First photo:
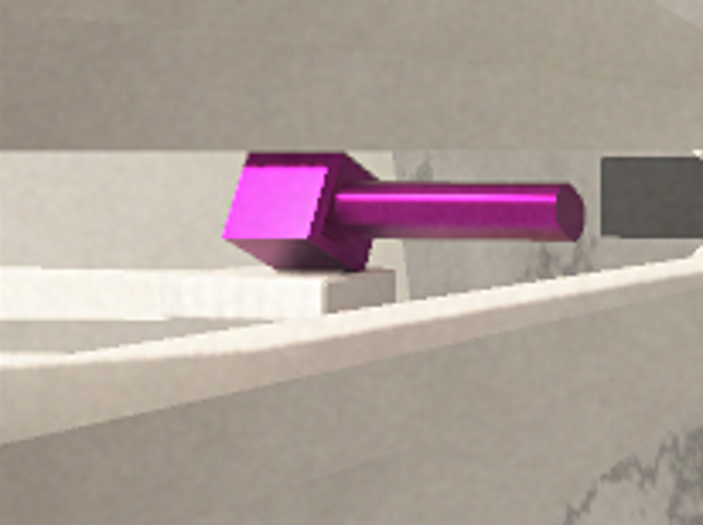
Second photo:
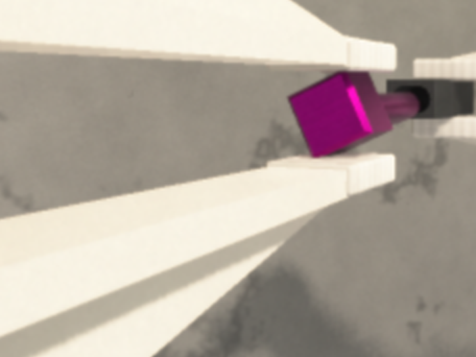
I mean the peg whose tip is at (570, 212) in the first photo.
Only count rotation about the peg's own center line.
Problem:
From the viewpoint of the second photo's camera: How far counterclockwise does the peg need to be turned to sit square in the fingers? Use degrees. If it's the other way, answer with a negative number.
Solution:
-25

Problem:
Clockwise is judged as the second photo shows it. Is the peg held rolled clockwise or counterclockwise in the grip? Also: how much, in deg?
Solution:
Counterclockwise, 25 deg
